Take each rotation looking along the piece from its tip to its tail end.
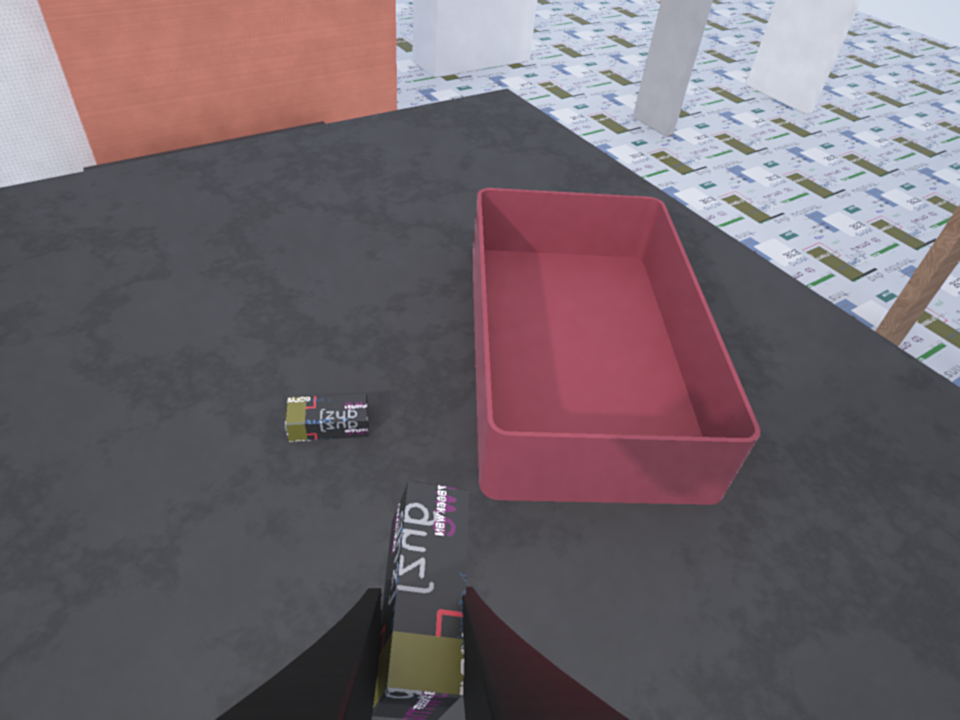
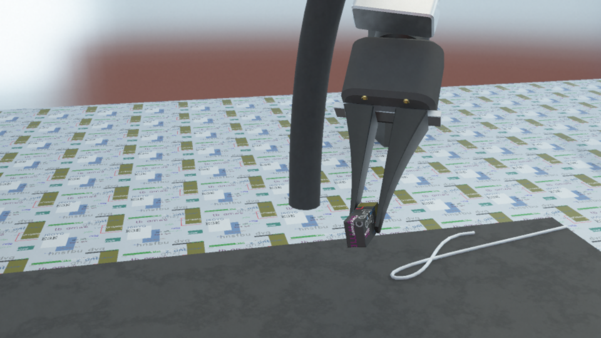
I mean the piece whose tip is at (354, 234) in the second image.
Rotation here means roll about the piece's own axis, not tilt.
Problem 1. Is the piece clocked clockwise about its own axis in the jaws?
no
